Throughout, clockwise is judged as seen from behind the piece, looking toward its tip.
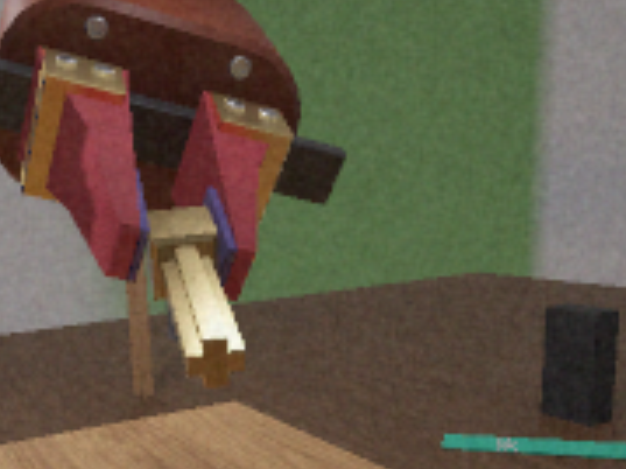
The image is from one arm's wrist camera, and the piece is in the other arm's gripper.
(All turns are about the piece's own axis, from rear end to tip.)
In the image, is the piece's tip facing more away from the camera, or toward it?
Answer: toward
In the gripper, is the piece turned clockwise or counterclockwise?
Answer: clockwise
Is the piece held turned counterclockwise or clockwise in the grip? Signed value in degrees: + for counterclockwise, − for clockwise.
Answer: -19
